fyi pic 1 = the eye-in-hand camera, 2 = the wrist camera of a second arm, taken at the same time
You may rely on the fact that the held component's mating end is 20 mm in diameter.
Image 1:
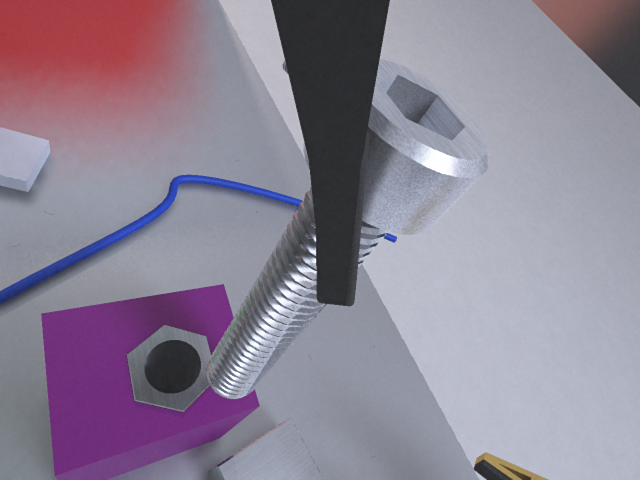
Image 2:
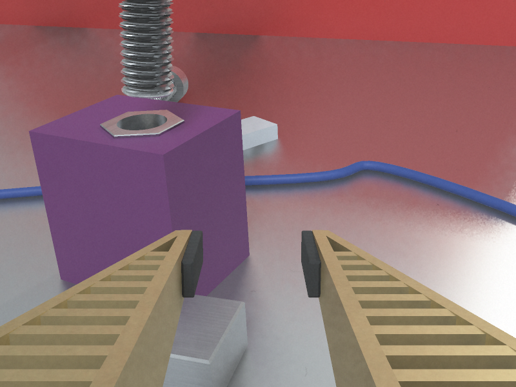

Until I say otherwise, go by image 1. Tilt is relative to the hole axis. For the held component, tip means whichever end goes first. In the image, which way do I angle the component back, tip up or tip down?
Tip up
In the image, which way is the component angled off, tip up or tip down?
Tip down
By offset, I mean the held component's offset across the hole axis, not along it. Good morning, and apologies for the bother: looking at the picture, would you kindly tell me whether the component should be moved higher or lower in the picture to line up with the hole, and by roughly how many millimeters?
Higher, by 5.5 mm
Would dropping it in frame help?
No
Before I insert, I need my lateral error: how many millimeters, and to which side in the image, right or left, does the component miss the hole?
19.7 mm, right
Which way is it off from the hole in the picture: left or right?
Right
